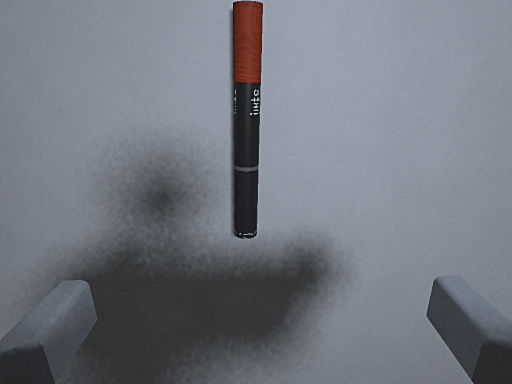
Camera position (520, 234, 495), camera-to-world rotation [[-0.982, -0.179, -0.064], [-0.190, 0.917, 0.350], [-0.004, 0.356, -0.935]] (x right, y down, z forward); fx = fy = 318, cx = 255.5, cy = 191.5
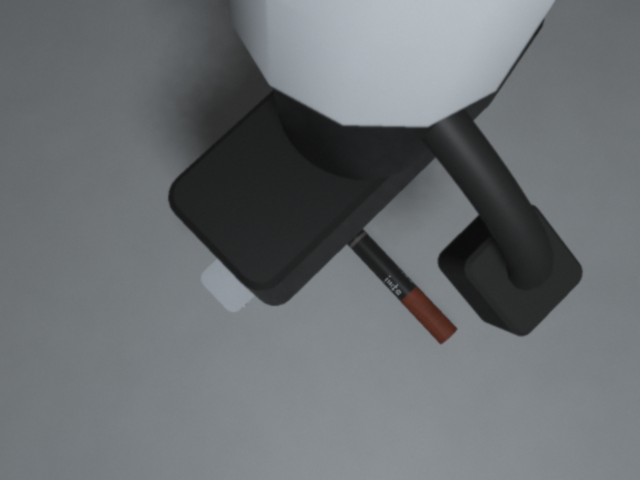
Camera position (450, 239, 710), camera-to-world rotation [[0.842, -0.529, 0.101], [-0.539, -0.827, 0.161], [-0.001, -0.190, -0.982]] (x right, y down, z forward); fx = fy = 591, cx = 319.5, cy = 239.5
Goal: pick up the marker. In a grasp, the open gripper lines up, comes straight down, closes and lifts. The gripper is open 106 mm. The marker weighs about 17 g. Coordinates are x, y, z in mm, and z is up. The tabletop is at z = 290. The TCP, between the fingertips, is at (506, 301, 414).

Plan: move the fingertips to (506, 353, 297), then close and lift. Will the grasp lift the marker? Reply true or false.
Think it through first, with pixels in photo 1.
Open fingertips: (171, 250) and (319, 248)
Their height above the table: 7 mm
Way in: clear.
Between the pads: nothing. They close 5 mm to the side of it.
Answer: false
